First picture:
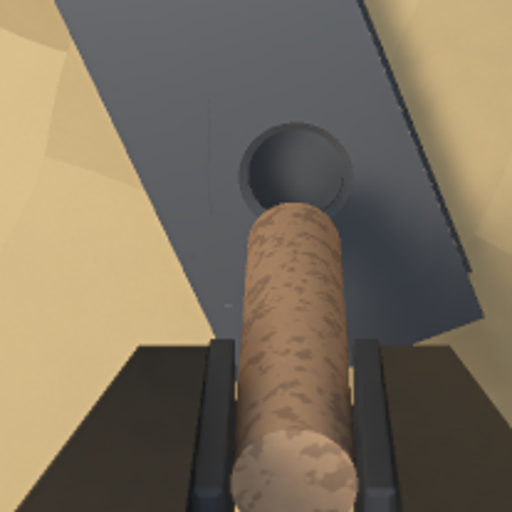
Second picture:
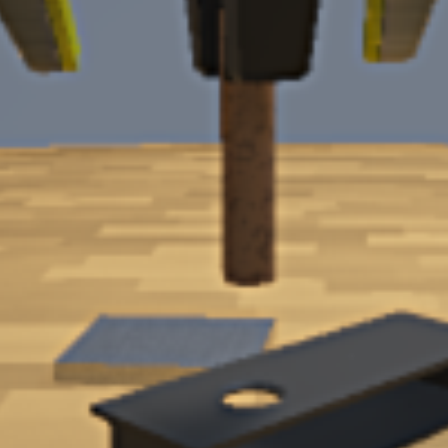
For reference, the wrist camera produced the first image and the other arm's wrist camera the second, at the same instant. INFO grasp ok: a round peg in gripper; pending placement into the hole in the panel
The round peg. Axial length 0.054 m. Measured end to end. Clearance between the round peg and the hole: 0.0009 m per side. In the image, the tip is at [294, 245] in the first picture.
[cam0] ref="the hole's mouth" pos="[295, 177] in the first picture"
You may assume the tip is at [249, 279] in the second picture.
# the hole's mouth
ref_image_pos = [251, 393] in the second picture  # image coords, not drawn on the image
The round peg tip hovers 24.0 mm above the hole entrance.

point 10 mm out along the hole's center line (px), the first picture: [296, 204]
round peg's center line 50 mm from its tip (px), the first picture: [294, 463]
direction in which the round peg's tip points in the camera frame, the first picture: [0.00, -0.39, 0.92]
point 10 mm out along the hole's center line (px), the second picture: [250, 347]
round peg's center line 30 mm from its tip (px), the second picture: [247, 130]
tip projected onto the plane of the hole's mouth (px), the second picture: [251, 392]
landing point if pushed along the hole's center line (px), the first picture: [293, 176]
